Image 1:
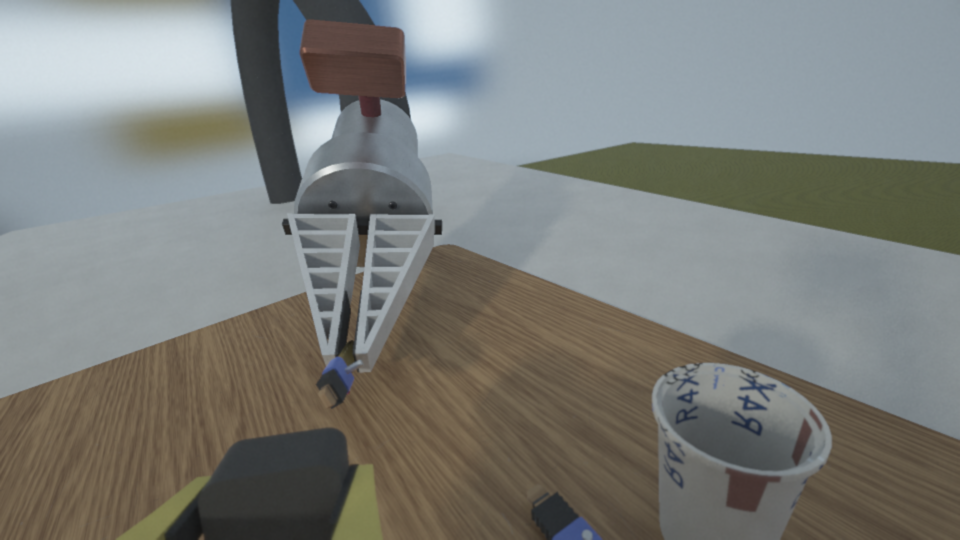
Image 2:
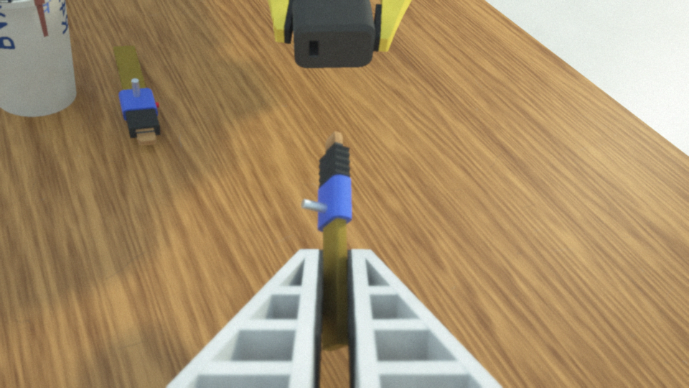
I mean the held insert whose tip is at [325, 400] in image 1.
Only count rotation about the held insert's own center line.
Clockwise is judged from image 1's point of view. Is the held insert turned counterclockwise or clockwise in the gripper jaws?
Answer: counterclockwise
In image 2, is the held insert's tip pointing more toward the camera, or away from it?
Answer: away
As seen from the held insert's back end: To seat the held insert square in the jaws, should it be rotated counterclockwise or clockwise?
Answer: counterclockwise
